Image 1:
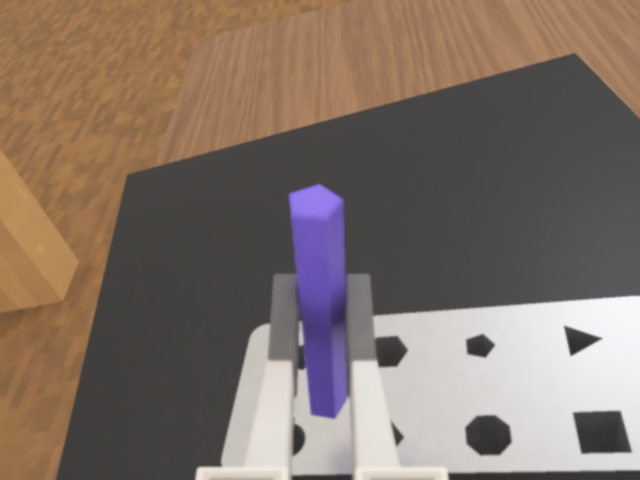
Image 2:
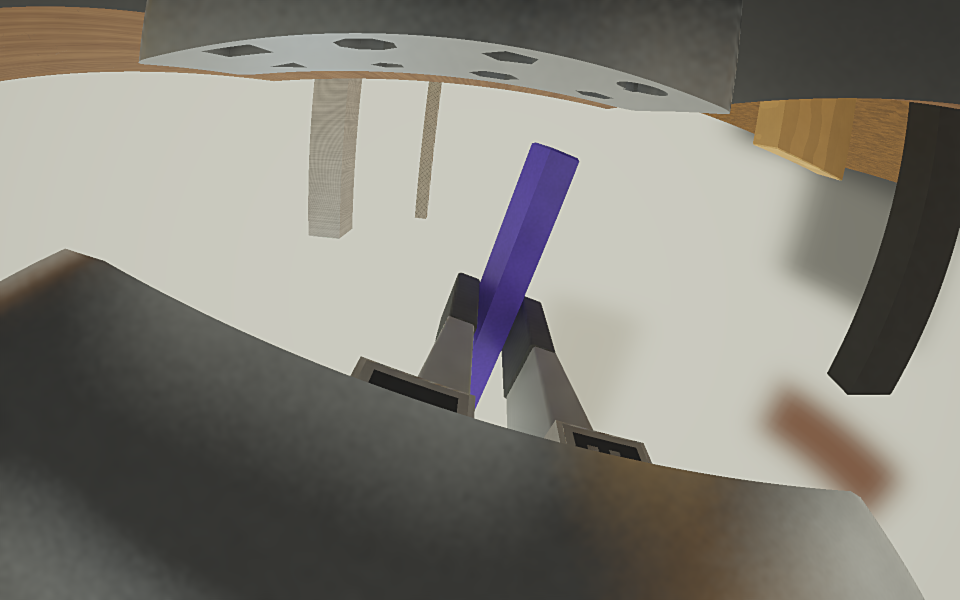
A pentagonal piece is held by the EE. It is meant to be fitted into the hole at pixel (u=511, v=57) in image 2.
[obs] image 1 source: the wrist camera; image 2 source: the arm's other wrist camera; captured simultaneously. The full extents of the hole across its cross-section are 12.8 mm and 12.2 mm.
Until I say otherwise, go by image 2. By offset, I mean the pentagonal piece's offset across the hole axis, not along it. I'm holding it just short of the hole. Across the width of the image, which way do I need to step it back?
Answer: To the left.
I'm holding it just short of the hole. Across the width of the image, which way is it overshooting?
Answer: To the right.
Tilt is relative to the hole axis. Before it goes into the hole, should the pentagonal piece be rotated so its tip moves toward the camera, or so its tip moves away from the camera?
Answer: It should be rotated so its tip moves toward the camera.
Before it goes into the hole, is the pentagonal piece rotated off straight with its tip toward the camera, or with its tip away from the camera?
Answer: It's rotated with its tip away from the camera.
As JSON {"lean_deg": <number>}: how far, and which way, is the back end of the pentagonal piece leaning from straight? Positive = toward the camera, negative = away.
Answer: {"lean_deg": 3}
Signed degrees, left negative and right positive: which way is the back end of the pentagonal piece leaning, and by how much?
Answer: -11°
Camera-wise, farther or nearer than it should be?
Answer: Farther
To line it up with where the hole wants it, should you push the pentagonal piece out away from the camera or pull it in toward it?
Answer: Pull in
